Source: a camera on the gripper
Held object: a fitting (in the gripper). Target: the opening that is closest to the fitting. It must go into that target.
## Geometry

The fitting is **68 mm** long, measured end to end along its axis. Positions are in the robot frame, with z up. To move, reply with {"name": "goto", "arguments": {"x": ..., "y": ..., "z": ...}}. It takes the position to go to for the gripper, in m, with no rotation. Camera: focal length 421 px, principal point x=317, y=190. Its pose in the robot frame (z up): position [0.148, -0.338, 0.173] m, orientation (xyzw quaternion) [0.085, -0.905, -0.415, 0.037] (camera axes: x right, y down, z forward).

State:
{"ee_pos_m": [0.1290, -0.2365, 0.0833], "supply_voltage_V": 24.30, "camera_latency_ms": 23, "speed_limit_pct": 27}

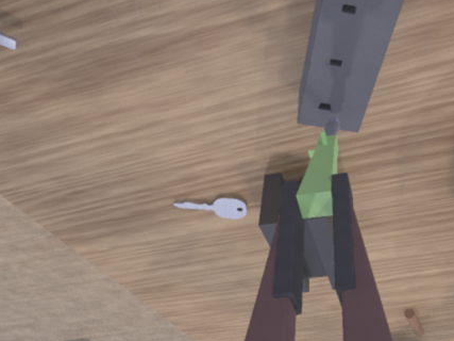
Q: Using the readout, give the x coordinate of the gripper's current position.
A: 0.1290 m

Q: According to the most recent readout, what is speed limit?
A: 27%

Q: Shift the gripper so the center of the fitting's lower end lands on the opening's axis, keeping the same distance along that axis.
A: {"name": "goto", "arguments": {"x": 0.1336, "y": -0.2400, "z": 0.0833}}
